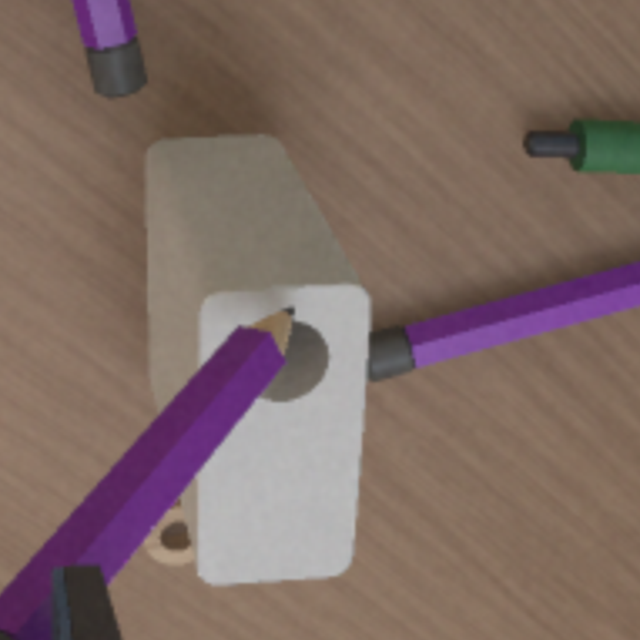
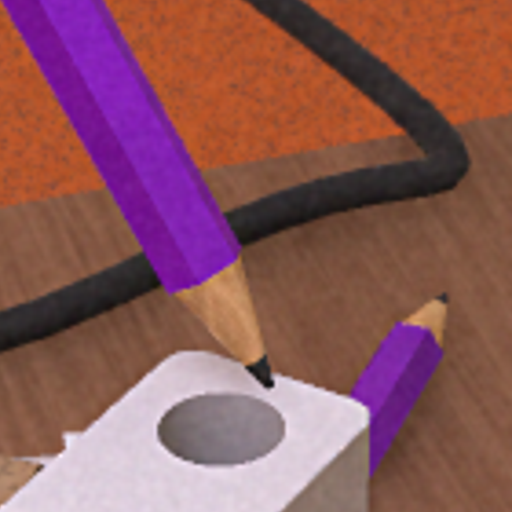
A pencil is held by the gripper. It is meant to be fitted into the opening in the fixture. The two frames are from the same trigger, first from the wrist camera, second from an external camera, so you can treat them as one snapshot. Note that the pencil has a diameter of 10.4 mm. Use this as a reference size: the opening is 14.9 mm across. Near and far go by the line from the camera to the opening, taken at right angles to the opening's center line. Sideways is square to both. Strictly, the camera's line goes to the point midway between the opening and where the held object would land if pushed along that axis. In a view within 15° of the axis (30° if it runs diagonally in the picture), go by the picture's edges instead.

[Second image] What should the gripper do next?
Tilt the pencil's back end 28° right and 17° towards the camera, pivoting on its leading end. Shift the pencil 5.8 mm left and 7.7 mm towards the camera. Then push it straight in.
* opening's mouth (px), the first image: (284, 361)
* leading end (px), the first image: (292, 308)
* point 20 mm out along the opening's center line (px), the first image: (310, 423)
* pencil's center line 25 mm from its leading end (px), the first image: (231, 381)
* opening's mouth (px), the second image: (221, 428)
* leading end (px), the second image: (270, 387)
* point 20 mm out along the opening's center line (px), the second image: (219, 284)
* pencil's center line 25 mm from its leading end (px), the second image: (169, 207)
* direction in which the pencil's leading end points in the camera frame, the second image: [0.52, 0.82, 0.26]
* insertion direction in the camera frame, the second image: [0.11, 0.77, 0.63]
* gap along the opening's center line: 0.4 mm
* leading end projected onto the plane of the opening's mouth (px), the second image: (270, 390)
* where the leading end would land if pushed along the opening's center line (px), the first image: (291, 307)

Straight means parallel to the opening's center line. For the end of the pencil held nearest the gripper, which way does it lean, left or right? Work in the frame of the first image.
left
